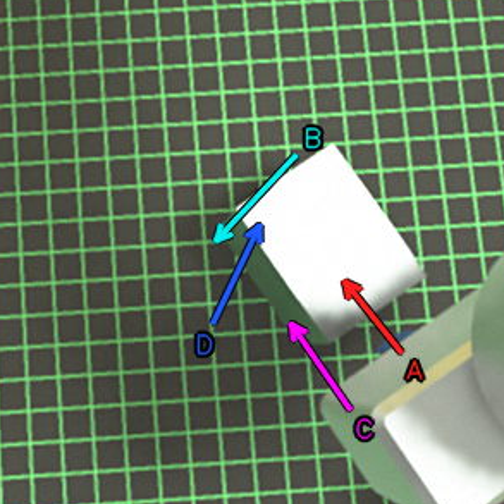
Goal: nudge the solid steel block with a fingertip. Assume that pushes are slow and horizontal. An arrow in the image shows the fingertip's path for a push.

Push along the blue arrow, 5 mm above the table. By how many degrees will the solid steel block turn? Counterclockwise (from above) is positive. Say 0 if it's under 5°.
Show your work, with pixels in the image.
The push goes from (213, 322) to (259, 226).
In the image, it goes mostly up.
The center of mass is at (314, 250). Projected to the push's height, it's at (301, 257).
The push's line passes left of the center of mass.
Pushing up, left of the center of mass, turns it clockwise.
Answer: -39
